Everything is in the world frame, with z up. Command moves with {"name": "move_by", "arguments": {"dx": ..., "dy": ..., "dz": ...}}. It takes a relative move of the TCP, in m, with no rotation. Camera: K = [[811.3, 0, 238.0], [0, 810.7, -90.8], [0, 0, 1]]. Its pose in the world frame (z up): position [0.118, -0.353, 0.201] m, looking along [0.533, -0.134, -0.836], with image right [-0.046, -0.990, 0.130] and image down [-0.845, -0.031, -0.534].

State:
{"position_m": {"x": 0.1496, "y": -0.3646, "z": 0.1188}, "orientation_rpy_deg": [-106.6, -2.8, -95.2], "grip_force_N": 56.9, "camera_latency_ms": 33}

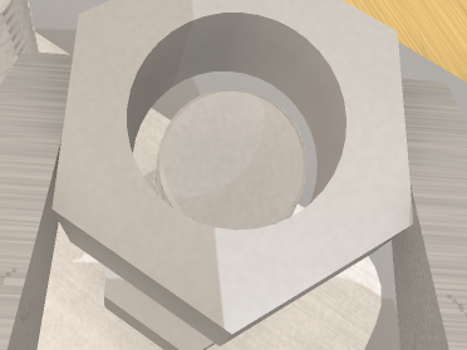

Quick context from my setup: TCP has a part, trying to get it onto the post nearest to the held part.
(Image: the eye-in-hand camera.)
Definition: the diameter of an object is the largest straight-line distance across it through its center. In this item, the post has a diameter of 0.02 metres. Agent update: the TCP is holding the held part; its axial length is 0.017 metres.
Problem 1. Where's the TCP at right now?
{"x": 0.1496, "y": -0.3646, "z": 0.1188}

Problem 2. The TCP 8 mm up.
{"name": "move_by", "arguments": {"dx": 0.0000, "dy": 0.0000, "dz": 0.0080}}

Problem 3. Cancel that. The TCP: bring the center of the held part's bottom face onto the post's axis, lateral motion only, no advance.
{"name": "move_by", "arguments": {"dx": 0.0035, "dy": -0.0027, "dz": 0.0000}}

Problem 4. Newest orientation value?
[-106.6, -2.8, -95.2]
